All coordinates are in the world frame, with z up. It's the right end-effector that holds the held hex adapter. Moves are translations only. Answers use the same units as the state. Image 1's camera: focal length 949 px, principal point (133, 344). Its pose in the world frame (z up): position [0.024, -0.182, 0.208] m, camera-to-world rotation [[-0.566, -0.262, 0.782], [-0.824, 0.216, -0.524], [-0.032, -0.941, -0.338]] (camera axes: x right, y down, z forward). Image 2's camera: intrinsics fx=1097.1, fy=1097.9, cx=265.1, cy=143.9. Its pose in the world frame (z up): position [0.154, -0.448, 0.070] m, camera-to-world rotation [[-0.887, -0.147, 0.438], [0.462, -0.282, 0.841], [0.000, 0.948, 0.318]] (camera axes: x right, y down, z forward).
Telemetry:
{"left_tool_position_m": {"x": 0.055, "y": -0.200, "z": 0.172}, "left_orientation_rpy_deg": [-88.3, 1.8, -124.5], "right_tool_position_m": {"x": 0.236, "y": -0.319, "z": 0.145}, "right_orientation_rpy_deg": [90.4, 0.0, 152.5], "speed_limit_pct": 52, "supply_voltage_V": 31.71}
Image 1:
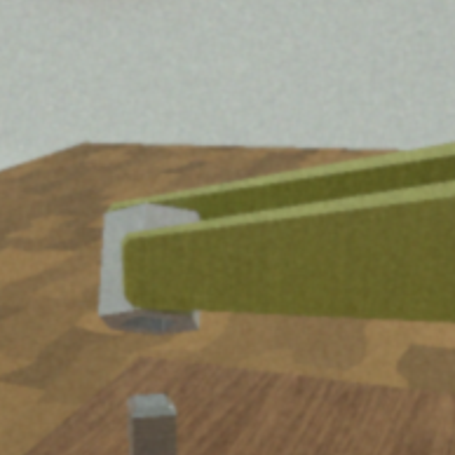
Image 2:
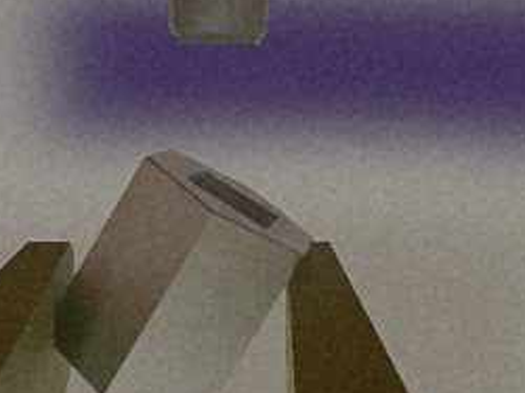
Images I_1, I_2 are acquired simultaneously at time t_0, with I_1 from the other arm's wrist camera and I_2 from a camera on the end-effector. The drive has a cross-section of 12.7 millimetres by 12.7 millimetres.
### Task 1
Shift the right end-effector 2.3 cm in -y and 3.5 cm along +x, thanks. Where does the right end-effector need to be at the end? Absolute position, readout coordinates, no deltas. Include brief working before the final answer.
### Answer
Now at {"x": 0.236, "y": -0.319, "z": 0.145}
Move by {"x": 0.035, "y": -0.023, "z": 0.000}
x: 0.236 + 0.035 = 0.271
y: -0.319 - 0.023 = -0.342
z: 0.145 + 0.000 = 0.145
Answer: {"x": 0.271, "y": -0.342, "z": 0.145}
